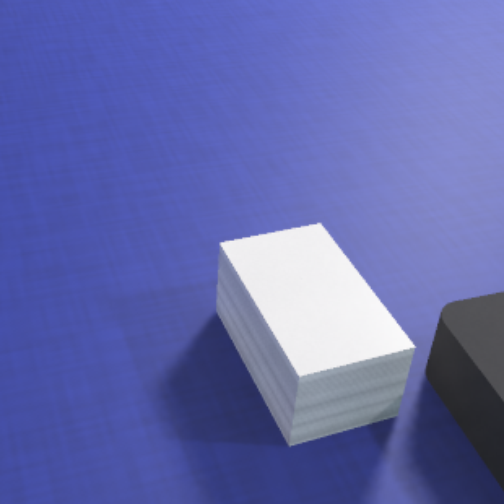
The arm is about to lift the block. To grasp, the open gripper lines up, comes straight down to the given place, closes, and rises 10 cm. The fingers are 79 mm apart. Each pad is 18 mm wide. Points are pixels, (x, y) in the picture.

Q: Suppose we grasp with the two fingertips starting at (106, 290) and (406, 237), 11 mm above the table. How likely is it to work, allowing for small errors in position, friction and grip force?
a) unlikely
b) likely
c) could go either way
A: b
